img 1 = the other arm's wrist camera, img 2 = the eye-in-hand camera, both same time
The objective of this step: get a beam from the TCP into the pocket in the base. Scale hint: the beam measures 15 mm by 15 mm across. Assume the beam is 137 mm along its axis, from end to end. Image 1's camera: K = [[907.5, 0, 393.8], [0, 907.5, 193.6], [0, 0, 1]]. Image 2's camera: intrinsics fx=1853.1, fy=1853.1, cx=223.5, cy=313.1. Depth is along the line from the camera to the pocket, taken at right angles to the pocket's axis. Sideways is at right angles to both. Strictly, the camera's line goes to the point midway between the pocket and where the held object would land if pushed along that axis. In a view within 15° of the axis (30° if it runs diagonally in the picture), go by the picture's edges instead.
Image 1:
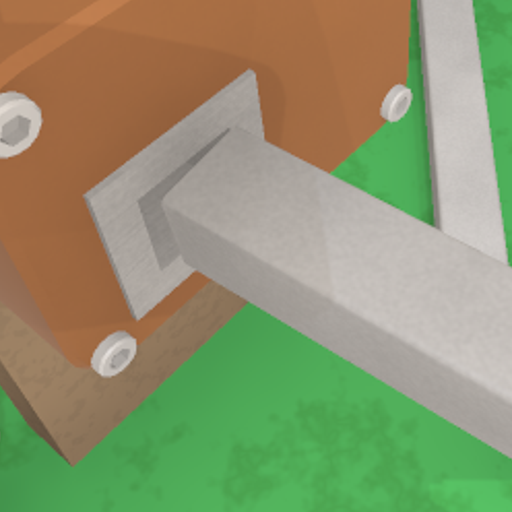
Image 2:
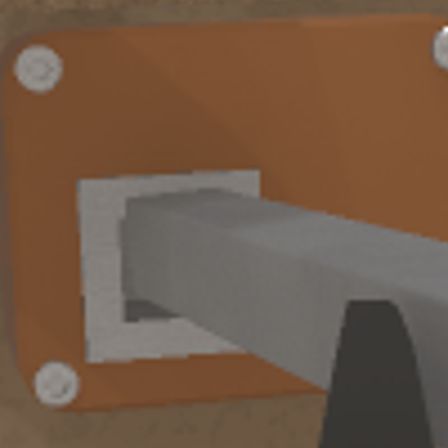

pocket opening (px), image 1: (194, 200)
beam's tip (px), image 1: (211, 196)
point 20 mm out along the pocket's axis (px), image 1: (301, 277)
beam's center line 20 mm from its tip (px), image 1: (332, 263)
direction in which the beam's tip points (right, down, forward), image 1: [-0.83, -0.42, 0.35]
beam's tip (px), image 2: (176, 241)
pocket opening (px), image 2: (173, 266)
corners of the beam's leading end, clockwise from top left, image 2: (124, 197), (219, 186), (228, 283), (133, 296)
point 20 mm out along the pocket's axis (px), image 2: (197, 285)
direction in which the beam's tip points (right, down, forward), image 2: [-0.28, -0.13, 0.95]
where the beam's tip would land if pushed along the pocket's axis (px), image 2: (172, 237)
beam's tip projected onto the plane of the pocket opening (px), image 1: (189, 180)

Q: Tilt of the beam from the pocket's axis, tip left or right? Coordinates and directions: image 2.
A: left

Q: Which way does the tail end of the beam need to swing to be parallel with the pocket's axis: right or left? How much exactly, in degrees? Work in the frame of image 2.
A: 5° left

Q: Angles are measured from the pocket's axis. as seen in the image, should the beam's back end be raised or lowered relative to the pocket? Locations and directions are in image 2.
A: it should be lowered.

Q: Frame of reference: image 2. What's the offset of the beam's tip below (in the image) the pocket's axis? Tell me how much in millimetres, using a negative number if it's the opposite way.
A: -4.4

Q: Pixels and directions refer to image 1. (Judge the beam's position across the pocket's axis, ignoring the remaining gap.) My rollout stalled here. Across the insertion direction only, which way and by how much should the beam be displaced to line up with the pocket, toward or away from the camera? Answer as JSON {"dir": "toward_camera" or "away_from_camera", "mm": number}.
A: {"dir": "away_from_camera", "mm": 4.0}
